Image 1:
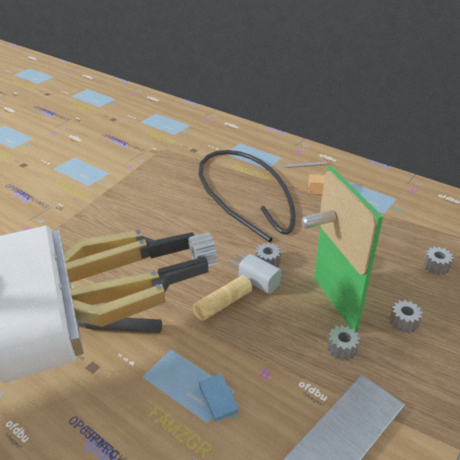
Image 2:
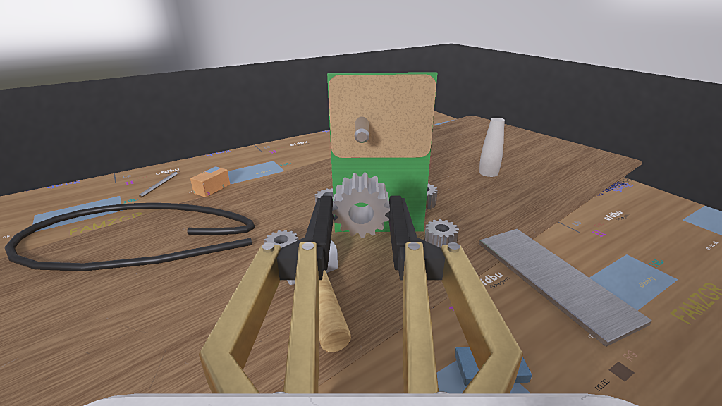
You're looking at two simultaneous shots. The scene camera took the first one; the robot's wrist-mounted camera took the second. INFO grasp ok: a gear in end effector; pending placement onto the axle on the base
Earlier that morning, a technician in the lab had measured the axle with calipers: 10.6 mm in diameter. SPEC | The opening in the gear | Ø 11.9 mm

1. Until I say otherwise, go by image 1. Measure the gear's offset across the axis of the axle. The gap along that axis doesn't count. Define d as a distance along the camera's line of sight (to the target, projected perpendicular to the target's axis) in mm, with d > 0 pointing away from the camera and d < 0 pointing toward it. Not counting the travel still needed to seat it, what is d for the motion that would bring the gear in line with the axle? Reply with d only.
-1.4

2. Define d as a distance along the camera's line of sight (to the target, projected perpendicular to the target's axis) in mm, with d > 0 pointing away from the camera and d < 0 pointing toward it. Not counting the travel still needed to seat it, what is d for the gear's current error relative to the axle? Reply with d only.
1.4

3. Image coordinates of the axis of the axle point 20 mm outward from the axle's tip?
[282, 228]

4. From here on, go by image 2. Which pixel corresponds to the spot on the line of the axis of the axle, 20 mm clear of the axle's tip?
[361, 147]

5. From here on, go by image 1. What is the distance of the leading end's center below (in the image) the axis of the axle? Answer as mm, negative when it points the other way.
1.1

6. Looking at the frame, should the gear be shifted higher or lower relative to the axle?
Higher

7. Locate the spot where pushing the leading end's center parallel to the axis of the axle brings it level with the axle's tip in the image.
[302, 224]

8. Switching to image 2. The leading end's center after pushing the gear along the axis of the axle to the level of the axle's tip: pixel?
[361, 139]

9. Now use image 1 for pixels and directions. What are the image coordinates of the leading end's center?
[212, 248]

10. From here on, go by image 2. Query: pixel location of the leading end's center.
[361, 196]

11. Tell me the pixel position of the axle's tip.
[361, 136]

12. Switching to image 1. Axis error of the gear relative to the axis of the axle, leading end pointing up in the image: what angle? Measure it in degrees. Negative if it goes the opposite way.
0

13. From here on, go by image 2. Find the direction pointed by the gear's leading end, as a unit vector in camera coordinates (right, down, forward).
[0.00, -0.49, 0.87]

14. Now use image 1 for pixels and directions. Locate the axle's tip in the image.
[303, 223]
